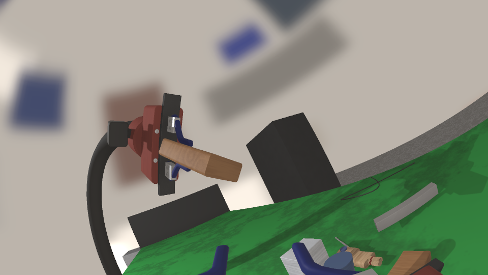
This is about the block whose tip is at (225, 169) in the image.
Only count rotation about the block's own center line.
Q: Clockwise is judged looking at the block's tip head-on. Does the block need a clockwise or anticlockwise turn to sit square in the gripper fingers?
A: anticlockwise
